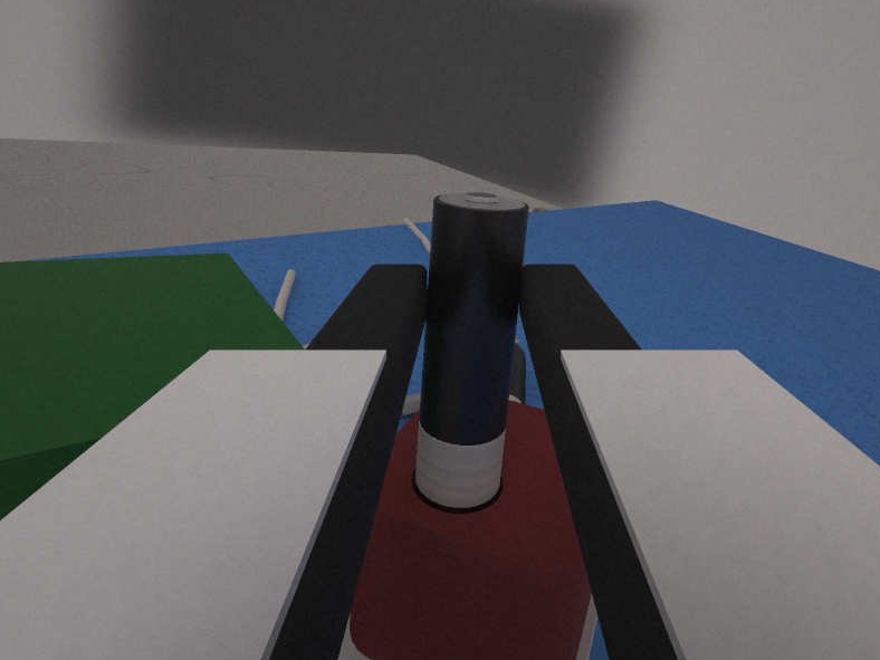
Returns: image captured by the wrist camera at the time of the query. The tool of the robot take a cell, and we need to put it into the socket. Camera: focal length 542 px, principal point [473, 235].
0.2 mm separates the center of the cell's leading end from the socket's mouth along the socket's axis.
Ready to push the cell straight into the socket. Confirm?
Yes. It's lined up and straight, so slide it straight in.
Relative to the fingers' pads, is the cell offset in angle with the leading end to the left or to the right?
Left
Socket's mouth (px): [457, 480]
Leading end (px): [457, 478]
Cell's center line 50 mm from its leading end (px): [474, 287]
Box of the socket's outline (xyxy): [411, 452, 503, 513]
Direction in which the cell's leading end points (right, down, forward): [-0.08, 0.97, 0.23]
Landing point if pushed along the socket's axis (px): [457, 479]
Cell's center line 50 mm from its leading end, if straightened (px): [472, 287]
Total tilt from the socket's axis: 0.4 deg
